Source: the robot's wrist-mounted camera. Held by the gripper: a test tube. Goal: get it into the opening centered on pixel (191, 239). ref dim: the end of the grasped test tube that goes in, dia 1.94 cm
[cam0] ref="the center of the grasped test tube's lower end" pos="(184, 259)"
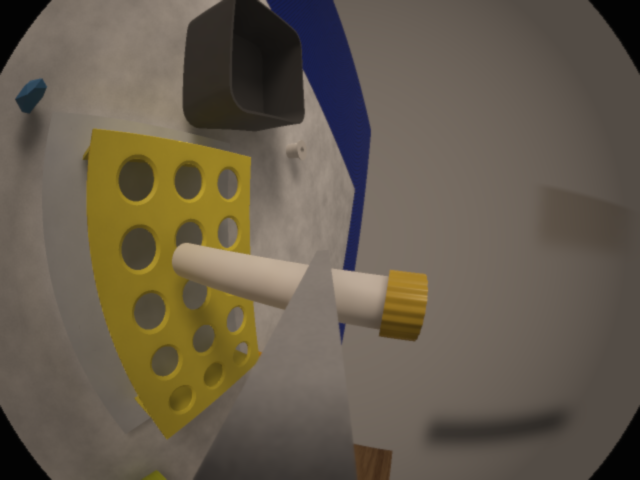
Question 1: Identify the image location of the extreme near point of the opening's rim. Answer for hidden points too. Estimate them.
(177, 236)

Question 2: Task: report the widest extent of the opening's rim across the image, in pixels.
36

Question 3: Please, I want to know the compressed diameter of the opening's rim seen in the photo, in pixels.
27

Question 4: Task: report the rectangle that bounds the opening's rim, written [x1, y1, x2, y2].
[176, 221, 204, 257]

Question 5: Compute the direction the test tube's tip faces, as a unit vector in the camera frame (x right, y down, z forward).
[-0.94, -0.11, 0.32]

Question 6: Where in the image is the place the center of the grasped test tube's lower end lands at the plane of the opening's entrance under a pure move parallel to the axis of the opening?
(174, 257)

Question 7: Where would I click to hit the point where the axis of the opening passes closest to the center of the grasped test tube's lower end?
(202, 241)

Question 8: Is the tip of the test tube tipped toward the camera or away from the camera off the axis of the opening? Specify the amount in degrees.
2° toward

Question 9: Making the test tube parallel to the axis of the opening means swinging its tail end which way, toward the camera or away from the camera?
Toward

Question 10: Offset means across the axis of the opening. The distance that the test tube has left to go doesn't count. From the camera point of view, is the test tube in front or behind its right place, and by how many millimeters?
In front, 11.0 mm

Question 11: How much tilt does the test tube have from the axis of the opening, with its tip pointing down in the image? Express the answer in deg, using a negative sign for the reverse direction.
-1
